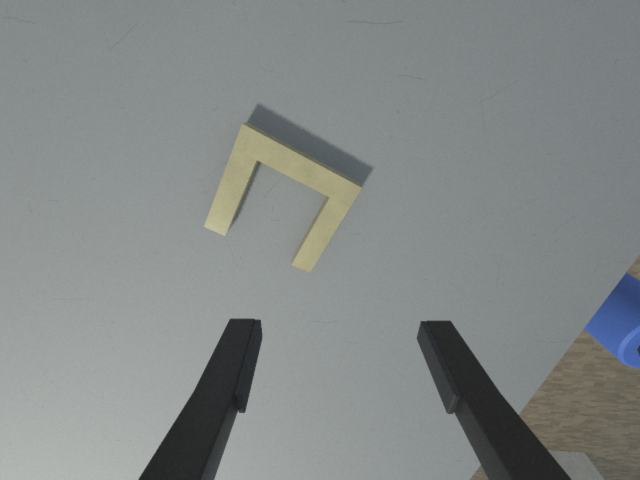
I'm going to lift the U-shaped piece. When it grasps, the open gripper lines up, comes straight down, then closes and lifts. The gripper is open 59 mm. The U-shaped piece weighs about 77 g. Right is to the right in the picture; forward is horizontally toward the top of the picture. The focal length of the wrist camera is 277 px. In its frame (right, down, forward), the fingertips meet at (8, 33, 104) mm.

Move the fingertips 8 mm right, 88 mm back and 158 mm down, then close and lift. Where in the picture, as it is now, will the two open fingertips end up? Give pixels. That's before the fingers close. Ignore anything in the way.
(306, 277) and (363, 278)

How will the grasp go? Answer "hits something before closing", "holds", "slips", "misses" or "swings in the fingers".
misses

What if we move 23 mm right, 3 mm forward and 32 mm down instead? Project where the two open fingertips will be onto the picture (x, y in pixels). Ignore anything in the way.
(322, 272) and (446, 274)

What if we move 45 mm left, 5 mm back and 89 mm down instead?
(219, 235) and (307, 236)

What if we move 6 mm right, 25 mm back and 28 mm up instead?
(272, 447) and (451, 448)

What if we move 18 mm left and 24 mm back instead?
(223, 371) and (365, 372)
